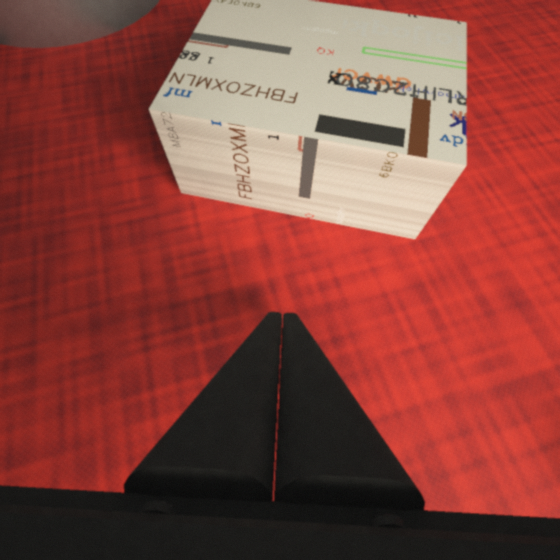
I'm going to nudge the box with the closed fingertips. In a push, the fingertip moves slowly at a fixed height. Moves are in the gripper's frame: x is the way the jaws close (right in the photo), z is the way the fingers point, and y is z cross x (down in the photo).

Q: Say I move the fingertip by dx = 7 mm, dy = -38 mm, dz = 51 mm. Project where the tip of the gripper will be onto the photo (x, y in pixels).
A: (307, 175)

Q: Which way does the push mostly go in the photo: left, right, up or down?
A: up

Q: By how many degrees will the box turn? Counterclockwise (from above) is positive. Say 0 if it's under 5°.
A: 0

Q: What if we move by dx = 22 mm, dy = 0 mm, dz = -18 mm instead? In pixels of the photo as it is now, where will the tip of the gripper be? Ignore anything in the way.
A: (355, 361)

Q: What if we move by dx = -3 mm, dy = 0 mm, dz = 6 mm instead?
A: (275, 310)
